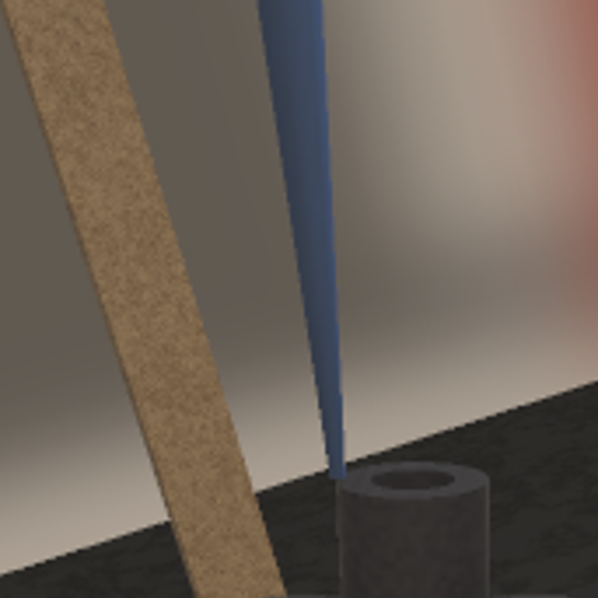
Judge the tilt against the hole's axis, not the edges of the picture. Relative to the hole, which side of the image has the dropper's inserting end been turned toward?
Right
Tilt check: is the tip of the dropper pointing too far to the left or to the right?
right
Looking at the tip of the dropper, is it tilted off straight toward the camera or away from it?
Toward
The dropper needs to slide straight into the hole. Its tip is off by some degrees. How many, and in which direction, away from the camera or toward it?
7 degrees, toward the camera.
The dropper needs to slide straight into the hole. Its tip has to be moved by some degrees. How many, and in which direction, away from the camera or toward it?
7 degrees, away from the camera.
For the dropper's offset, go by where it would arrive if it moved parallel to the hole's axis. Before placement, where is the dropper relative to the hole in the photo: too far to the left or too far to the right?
It's too far to the left.
